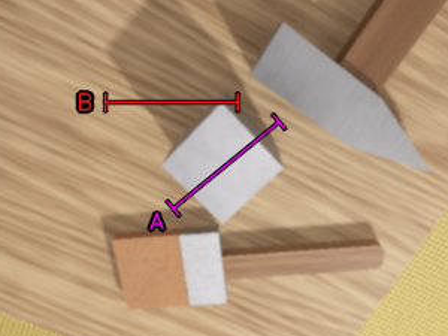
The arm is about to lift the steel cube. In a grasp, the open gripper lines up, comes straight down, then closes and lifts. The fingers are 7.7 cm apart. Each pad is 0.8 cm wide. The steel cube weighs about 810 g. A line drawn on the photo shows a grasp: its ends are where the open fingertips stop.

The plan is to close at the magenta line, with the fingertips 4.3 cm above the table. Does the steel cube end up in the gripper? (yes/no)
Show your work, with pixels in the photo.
Open fingertips: (173, 208) and (279, 121)
Way in: clear.
The fingers overlap it by 0.4 cm from their tips.
Width at the pads: 4.7 cm
Once gripped, the pads press on it about 5° from head-on.
Weight: about 810 g
Center of mass: (224, 156), 0.1 cm horizontally from the middle of where it's gripped
The pads can hold that.
Answer: yes
